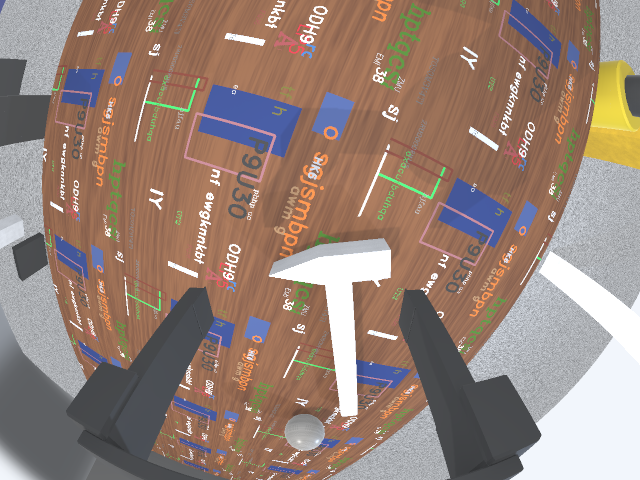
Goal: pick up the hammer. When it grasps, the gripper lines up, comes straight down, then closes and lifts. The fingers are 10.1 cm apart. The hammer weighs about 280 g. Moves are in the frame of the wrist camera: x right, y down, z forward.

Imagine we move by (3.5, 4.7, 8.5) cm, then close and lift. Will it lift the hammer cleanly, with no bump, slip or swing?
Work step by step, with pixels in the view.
Open fingertips: (292, 334) and (406, 331)
Their height above the table: 0.8 cm
Way in: clear.
The fingers overlap it by 0.8 cm from their tips.
Width at the pads: 2.3 cm
Once gripped, the pads press on it head-on.
Weight: about 280 g
Center of mass: (341, 279), 5.8 cm horizontally from the middle of where it's gripped
The pads can hold that.
Answer: Yes

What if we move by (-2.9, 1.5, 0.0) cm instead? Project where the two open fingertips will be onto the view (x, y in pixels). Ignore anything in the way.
(169, 325) and (345, 336)

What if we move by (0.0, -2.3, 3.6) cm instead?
(231, 256) and (385, 257)

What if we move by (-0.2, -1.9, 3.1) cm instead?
(225, 264) and (383, 265)
